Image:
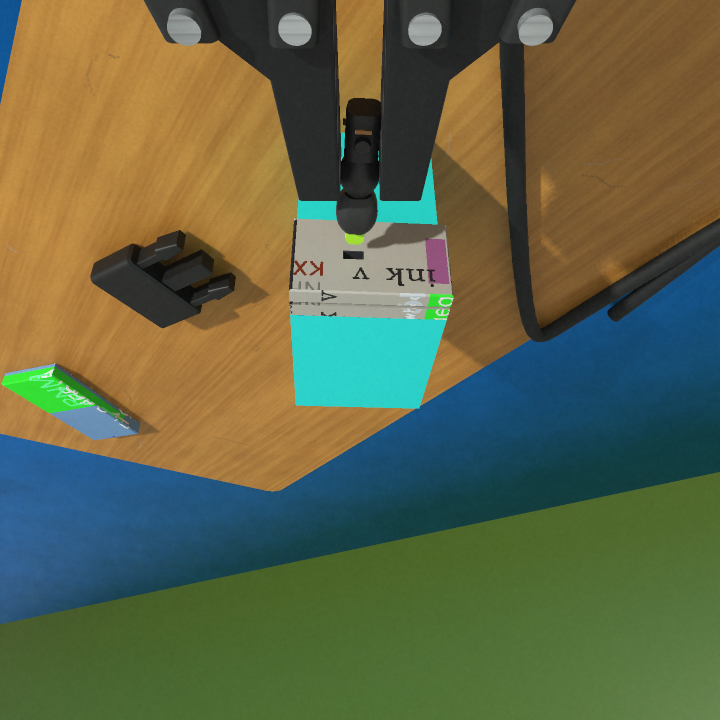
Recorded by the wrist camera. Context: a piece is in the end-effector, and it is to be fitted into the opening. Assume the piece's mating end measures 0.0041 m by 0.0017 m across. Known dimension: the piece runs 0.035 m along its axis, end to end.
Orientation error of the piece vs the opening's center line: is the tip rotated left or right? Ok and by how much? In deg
0.0 degrees
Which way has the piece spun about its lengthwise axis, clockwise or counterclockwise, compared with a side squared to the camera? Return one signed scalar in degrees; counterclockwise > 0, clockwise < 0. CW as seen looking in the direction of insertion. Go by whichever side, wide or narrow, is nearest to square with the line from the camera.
3.2
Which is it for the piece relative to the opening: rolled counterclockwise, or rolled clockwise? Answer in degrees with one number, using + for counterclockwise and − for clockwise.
0.0
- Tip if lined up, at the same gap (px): [354, 243]
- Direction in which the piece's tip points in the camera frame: [-0.06, 0.53, 0.85]
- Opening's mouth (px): [353, 255]
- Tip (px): [354, 242]
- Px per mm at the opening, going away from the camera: 3.3
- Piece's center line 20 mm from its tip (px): [359, 173]
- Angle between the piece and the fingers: 6.5 degrees
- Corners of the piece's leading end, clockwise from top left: [348, 240], [359, 241], [359, 244], [348, 244]
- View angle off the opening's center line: 41.7 degrees
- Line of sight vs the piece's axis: 42.8 degrees
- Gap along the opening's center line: 4.0 mm
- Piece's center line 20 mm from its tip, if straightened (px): [359, 173]
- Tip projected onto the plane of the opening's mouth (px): [353, 254]
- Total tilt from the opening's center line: 0.0 degrees
